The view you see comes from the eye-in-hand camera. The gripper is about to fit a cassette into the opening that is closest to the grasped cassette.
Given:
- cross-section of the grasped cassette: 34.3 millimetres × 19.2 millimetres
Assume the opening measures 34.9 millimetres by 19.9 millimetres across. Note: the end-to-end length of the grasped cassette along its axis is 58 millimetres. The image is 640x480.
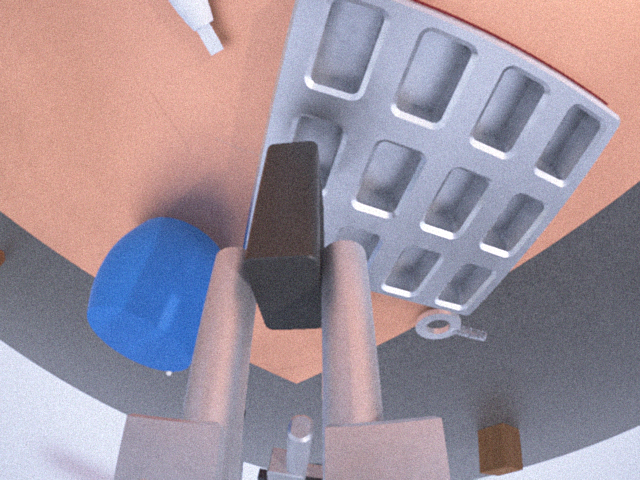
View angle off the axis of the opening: 31°
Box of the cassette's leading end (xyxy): [266, 139, 324, 213]
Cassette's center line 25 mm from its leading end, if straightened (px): (284, 218)
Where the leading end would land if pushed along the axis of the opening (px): (303, 159)
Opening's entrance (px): (311, 158)
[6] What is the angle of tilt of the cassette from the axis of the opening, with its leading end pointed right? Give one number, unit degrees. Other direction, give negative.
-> -8
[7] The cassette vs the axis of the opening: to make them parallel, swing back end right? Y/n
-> No
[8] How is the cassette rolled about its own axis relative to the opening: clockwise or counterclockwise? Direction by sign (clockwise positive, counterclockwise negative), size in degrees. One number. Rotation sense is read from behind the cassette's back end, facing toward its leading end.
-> -20
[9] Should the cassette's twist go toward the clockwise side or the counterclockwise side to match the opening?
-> clockwise
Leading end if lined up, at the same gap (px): (305, 177)
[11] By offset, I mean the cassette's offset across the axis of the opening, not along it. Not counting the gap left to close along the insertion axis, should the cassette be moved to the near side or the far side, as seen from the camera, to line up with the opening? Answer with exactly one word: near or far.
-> near
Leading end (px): (297, 179)
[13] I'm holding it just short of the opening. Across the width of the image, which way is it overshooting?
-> To the left.
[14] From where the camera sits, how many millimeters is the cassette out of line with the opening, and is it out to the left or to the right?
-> 3 mm, to the left
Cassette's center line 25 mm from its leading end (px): (293, 220)
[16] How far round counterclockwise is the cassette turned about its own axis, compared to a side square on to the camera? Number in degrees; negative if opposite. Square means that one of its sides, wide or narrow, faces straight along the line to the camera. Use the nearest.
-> 11
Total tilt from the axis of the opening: 8°
